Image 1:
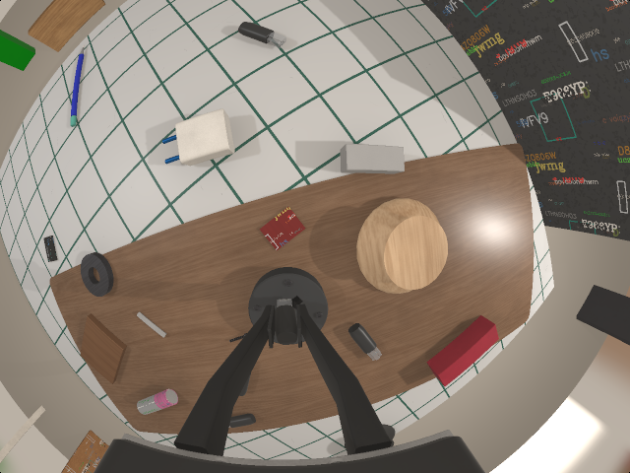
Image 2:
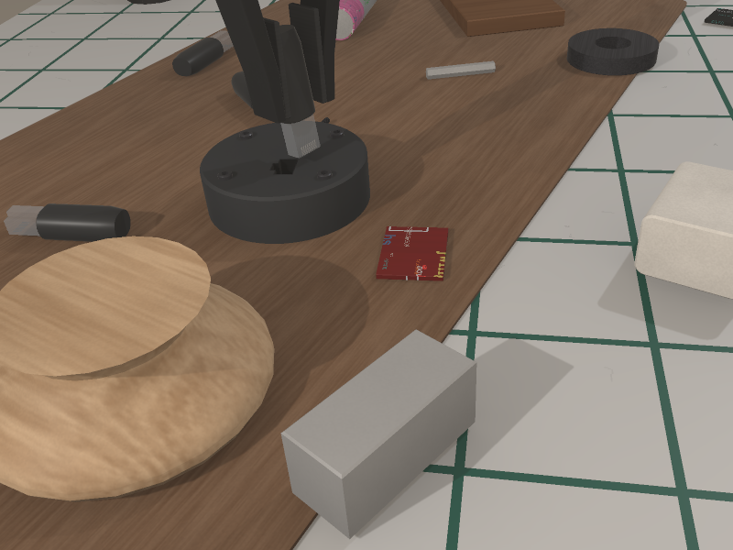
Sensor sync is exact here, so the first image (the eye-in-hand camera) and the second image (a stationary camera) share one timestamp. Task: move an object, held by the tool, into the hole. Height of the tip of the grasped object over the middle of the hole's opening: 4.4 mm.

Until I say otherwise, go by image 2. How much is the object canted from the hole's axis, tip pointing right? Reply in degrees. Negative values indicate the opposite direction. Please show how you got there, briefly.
Tip at [304, 151]
30 mm back along its center line: [288, 78]
If it were straight, that would be at [295, 79]
The difference has a component of 7.4 px left
At about 2.66 px/mm, that's 7.4 / 2.66 = 2.8 mm
Its rear end leans asin(2.8 / 30) = 5° that way, so its tip points right
Answer: 5
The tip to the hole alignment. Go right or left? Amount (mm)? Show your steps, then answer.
Tip at [304, 151], hole at [286, 166]
Gap along the axis ≈ 4.4 mm
Pushed straight in, it lands at [305, 161]
Its miss has a component of 20.4 px right
Scale that way ≈ 2.5 px/mm
Offset = 20.4 / 2.5 = 8.2 mm
Answer: Left, 8.2 mm
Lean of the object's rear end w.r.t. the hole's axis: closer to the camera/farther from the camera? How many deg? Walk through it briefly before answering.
If it were straight, the object would be seen about 64° from end-on
It's seen about 67° from end-on
Its rear end leans 67 - 64 = 3° farther from the camera, so its tip points closer to the camera
Answer: Farther, 3°
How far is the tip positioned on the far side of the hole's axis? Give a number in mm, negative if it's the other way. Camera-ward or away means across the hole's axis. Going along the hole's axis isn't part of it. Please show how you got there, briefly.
Image 2: tip at [304, 151], hole at [286, 166]
Image 1: tip at [284, 302], hole at [294, 302]
Let g be the gap along the axis, d the offset away from image 2's camera, and s the offset to the right in image 2
s ≈ 8.2 mm
In image 2 it looks 5.1 mm out along the axis: 0.89 g + 0.46 d - 0.01 s = 5.1
In image 1 it looks -8.1 mm across the axis (right is positive): -0.63 d - 0.78 s = -8.1
Solving: g = 4.4 mm, d = 2.7 mm
Answer: 2.7
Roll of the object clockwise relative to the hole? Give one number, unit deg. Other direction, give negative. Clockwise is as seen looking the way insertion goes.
39
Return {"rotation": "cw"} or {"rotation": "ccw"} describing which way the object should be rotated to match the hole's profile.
{"rotation": "ccw"}
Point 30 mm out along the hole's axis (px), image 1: [295, 319]
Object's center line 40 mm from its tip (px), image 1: [286, 331]
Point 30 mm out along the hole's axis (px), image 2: [275, 95]
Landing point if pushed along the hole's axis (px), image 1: [284, 300]
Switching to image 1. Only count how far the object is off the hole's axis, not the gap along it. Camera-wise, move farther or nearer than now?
Farther
